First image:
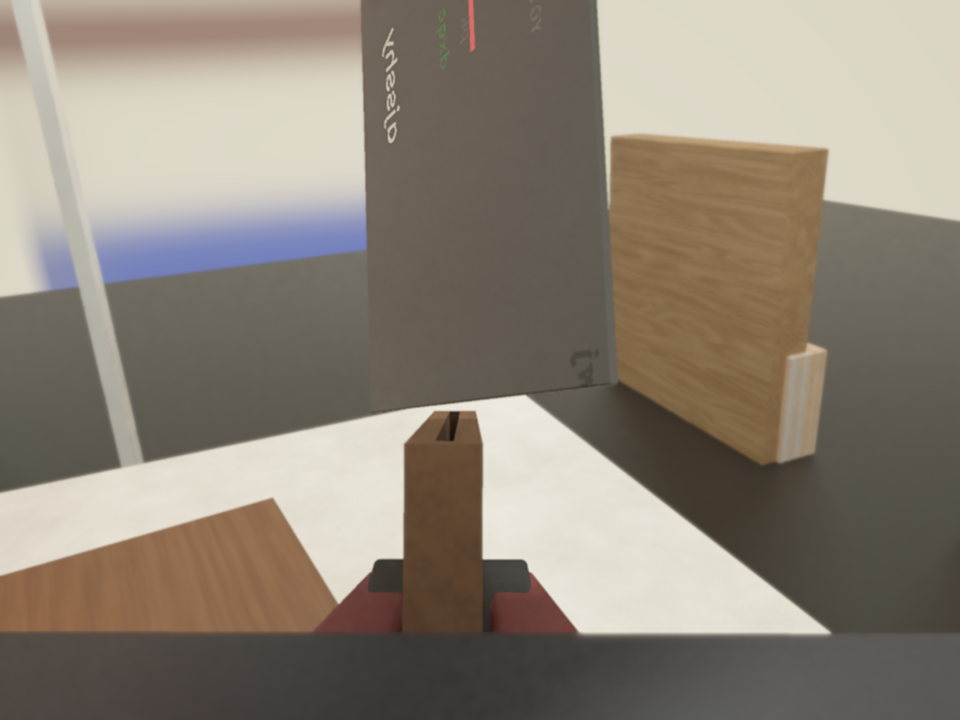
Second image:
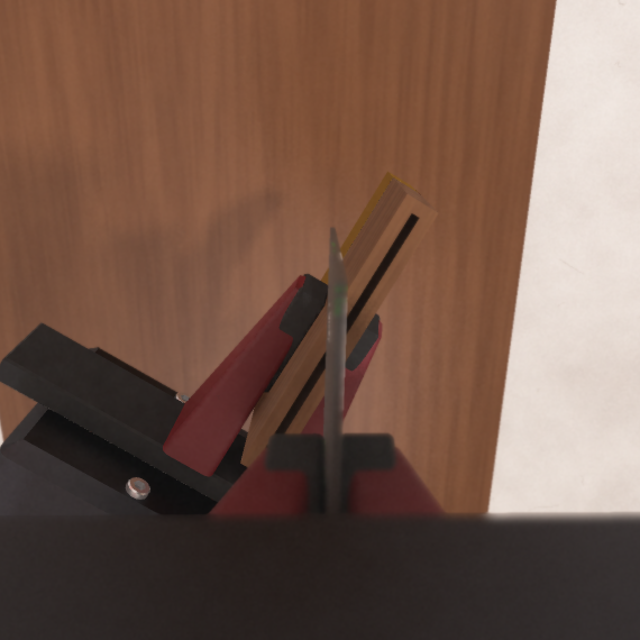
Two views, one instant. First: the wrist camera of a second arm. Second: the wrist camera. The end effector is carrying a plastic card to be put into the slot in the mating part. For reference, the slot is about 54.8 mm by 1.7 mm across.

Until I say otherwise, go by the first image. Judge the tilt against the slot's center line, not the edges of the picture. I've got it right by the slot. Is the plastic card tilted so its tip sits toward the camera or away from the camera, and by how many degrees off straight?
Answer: Tip toward the camera, 5°
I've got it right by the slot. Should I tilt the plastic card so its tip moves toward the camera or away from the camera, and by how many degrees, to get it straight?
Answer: Tip away from the camera, 5°
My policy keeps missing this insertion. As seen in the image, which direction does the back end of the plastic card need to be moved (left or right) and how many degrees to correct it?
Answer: Right, 2 degrees
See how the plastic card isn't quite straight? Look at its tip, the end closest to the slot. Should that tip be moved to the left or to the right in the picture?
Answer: Left
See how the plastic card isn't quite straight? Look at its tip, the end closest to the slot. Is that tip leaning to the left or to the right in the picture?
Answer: Right
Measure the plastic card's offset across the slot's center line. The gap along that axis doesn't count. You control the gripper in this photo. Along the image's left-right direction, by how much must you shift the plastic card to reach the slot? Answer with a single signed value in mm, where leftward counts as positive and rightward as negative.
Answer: +1.3 mm
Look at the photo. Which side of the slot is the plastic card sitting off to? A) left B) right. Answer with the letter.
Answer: B
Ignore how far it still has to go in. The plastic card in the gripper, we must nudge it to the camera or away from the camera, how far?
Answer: Away from the camera, 5.7 mm.
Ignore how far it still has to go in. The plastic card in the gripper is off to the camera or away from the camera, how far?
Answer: To the camera, 5.7 mm.
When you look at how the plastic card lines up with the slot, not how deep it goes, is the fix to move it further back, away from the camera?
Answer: Yes
